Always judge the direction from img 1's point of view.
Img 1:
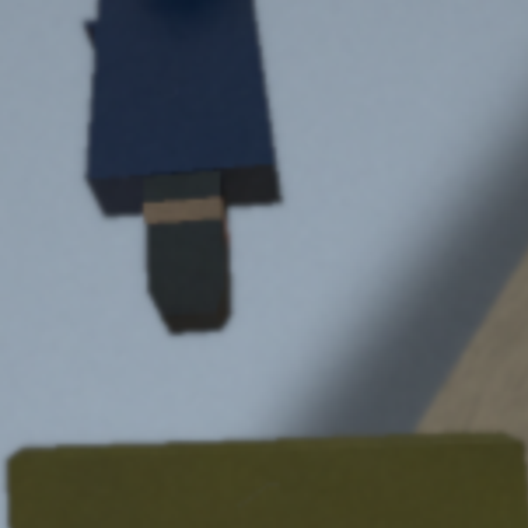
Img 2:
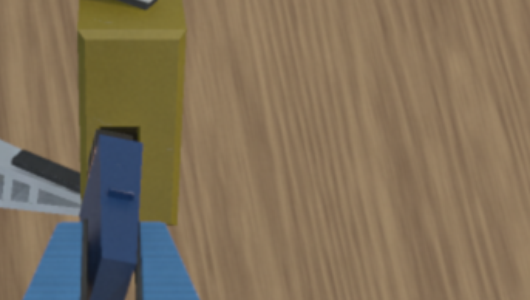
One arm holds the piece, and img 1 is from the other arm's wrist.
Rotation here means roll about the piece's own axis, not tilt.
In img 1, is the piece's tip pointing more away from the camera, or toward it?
Toward
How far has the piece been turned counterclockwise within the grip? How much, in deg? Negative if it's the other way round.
13
